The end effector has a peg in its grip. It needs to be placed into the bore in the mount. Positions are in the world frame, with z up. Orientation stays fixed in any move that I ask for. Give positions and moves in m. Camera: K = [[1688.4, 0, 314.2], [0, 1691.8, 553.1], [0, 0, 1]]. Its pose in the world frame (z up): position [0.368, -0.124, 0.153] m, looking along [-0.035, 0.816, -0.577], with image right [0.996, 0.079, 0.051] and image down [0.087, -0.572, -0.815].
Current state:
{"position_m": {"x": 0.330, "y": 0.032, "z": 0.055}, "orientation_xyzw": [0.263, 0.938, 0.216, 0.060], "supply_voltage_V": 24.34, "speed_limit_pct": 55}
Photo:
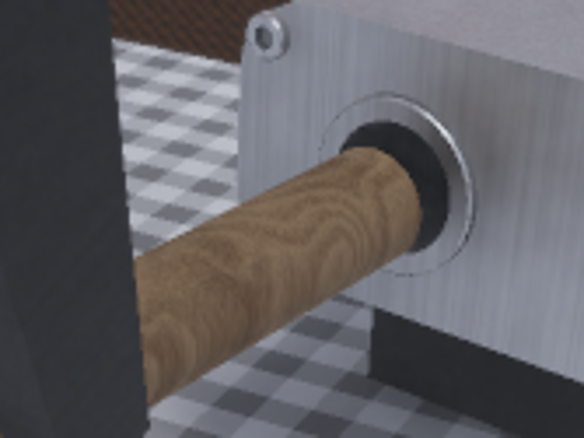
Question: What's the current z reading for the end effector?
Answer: 0.055 m

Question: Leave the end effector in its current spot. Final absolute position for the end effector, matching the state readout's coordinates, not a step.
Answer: {"x": 0.330, "y": 0.032, "z": 0.055}
